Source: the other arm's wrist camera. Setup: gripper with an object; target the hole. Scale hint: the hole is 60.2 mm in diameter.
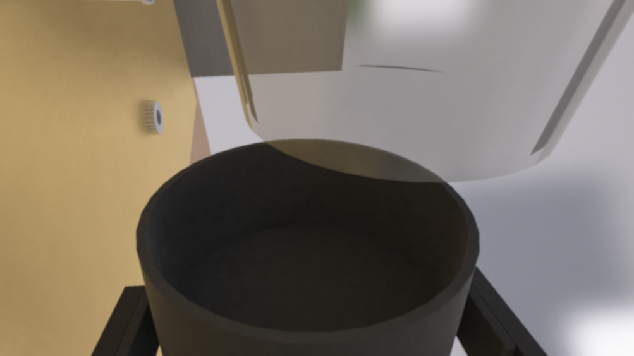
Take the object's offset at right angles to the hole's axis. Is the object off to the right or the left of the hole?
It's off to the right.
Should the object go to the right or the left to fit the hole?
It should go to the left.
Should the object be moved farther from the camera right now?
No
